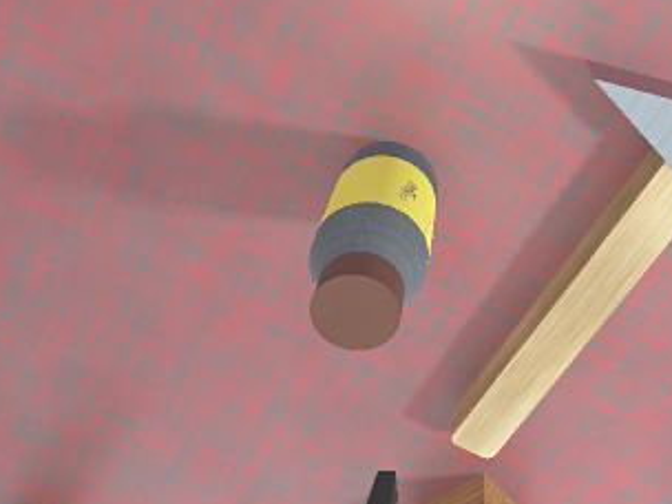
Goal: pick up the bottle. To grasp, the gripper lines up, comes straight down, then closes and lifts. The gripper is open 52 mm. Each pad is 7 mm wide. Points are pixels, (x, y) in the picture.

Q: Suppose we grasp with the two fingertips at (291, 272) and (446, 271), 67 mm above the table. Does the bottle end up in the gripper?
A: Yes
